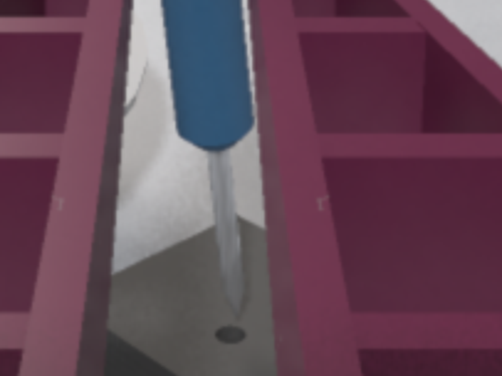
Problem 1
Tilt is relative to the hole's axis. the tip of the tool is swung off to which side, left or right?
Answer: right
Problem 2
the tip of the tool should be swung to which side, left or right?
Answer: left
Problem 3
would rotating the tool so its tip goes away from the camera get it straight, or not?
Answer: no
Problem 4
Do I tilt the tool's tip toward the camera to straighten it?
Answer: Yes.
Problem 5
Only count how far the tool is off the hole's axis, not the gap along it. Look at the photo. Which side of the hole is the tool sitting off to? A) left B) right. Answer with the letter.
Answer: B
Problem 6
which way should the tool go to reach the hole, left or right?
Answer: left
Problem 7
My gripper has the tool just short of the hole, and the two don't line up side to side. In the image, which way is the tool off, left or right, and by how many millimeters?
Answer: Right, 0.7 mm
